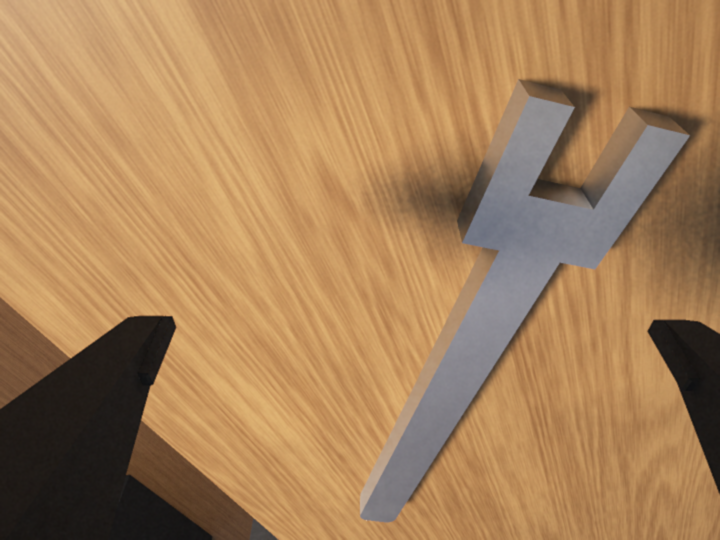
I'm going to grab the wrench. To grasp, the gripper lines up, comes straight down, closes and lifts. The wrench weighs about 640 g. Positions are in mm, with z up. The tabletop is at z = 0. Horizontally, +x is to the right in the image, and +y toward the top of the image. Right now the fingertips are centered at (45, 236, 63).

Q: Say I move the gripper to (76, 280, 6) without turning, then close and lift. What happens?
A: The fingers miss it, and close on air.

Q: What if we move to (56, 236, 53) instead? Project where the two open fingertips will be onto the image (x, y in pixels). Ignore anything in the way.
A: (230, 293) and (675, 296)

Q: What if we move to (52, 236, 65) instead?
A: (203, 328) and (685, 332)
